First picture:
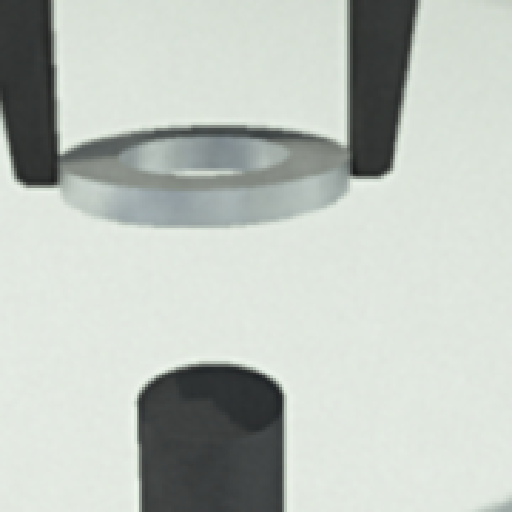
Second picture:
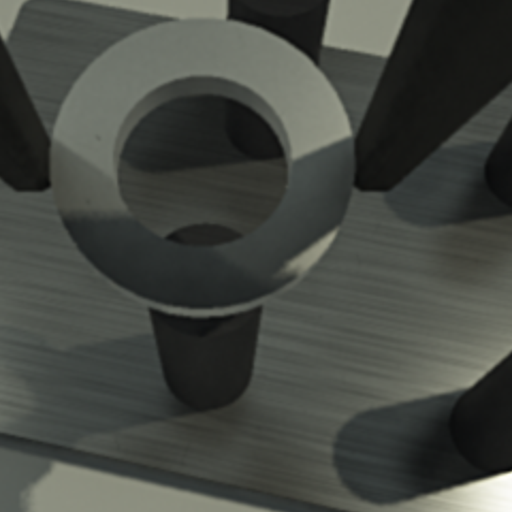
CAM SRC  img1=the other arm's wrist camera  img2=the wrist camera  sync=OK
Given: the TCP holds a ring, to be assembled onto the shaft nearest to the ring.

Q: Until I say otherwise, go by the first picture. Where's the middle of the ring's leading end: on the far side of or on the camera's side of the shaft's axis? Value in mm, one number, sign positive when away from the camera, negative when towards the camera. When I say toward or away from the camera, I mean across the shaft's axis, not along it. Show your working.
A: The first picture: leading end at (205, 189), shaft at (211, 400)
The second picture: leading end at (202, 174), shaft at (204, 278)
Let g be the gap along the axis, d the offset away from the first picture's camera, and s the offset to the right in the first picture
s ≈ -0.2 mm
In the first picture it looks 27.2 mm out along the axis: 0.85 g + 0.52 d = 27.2
In the second picture it looks 13.5 mm out along the axis: 0.4 g - 0.91 d + 0.04 s = 13.5
Solving: g = 32.4 mm, d = -0.6 mm
So: -0.6

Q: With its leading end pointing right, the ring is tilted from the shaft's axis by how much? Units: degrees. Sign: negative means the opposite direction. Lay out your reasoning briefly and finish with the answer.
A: Leading end at (205, 189)
10 mm back along its center line: (203, 115)
If it were straight, that would be at (204, 118)
The difference has a component of 0.3 px left
At about 7.74 px/mm, that's 0.3 / 7.74 = 0.0 mm
Its rear end leans asin(0.0 / 10) = 0° that way
So: 0

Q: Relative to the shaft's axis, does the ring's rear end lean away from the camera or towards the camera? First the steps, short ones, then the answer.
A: If it were straight, the ring would be seen about 66° from end-on
It's seen about 76° from end-on
Its rear end leans 76 - 66 = 10° away from the camera, so its leading end points towards the camera
So: Away

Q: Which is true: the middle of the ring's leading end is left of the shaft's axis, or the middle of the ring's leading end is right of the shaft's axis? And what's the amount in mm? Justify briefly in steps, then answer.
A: Leading end at (205, 189), shaft at (211, 400)
Gap along the axis ≈ 32.3 mm
Pushed straight on, it lands at (209, 402)
Its miss has a component of 1.5 px left
Scale that way ≈ 7.21 px/mm
Offset = 1.5 / 7.21 = 0.2 mm
So: Left, 0.2 mm
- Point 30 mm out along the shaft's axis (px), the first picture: (207, 203)
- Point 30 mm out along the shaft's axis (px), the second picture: (201, 187)
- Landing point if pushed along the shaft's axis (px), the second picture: (205, 275)
